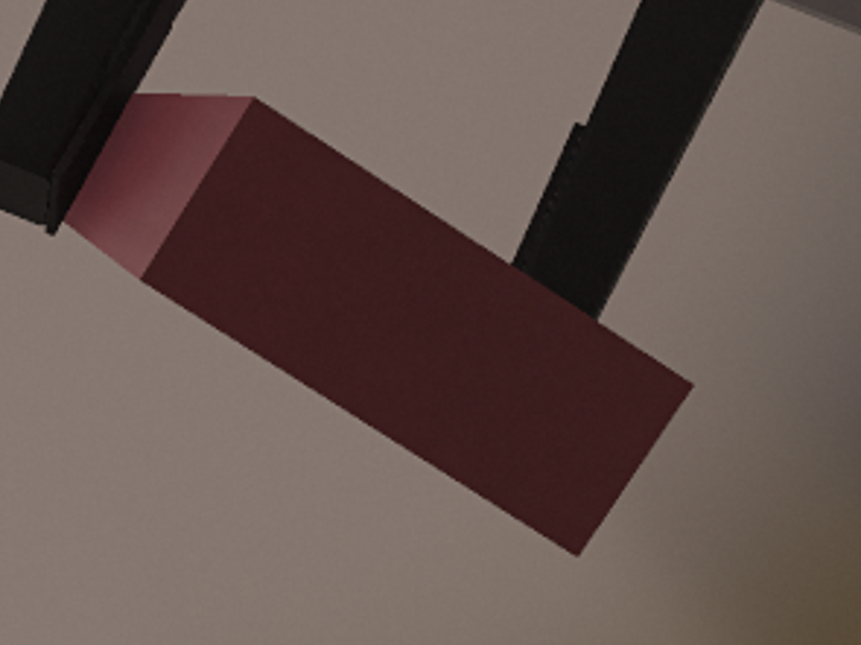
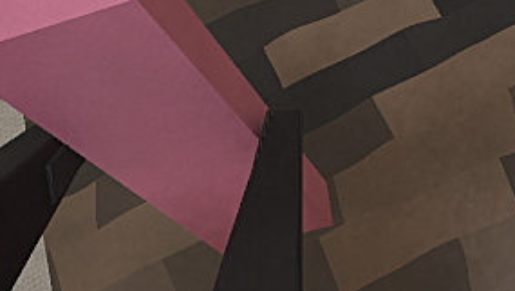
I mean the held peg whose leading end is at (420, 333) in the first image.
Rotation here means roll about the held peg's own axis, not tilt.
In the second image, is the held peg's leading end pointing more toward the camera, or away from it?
away
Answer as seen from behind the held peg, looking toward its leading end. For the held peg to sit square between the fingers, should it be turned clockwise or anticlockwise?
clockwise
